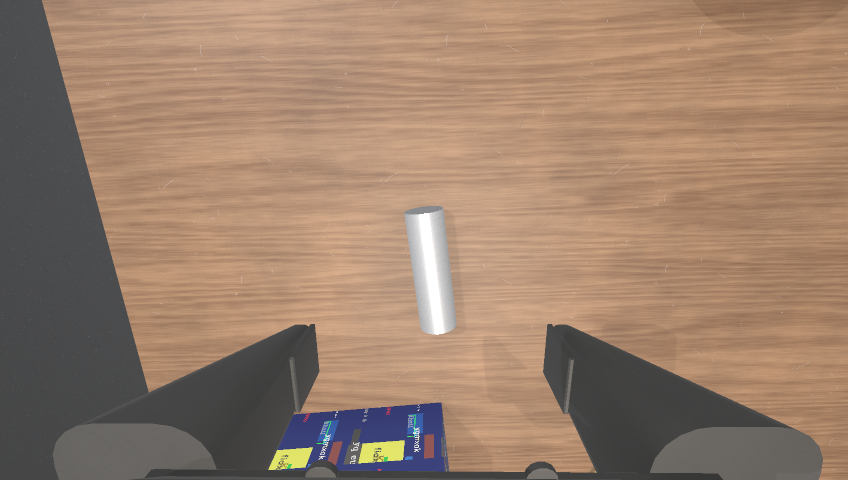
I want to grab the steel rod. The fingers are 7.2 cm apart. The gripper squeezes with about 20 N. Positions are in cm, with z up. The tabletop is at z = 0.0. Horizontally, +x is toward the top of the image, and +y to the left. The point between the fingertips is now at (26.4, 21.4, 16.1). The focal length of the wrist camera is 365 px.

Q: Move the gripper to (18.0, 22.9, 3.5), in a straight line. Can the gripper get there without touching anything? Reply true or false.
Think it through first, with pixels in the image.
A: Path of the gripper's tip: (430, 348) to (409, 355)
Height above the table: 16.1 cm to 3.5 cm
Nothing is in the way.
Answer: true
